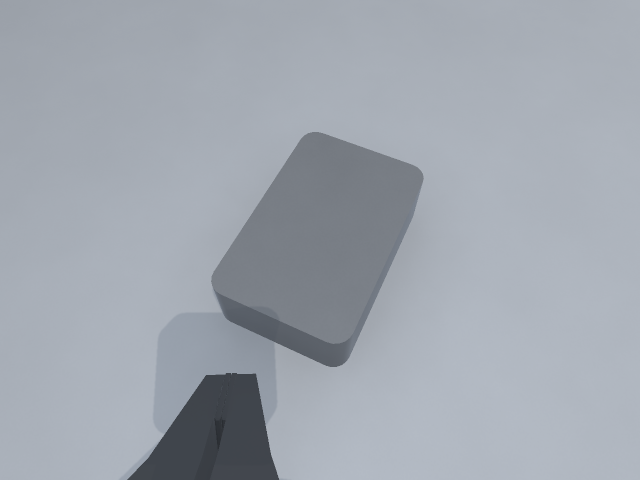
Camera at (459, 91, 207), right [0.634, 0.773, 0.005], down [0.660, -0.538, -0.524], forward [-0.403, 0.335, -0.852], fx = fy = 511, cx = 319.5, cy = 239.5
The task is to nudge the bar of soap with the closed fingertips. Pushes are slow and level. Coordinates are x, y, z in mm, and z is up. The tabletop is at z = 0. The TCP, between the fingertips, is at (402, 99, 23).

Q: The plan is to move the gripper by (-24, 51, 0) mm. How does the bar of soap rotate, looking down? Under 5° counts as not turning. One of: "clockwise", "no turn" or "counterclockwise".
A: no turn

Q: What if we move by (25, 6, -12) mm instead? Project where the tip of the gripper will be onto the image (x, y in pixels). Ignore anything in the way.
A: (290, 442)

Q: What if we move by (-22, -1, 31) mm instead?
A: (178, 314)

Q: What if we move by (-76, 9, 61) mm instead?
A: (95, 137)
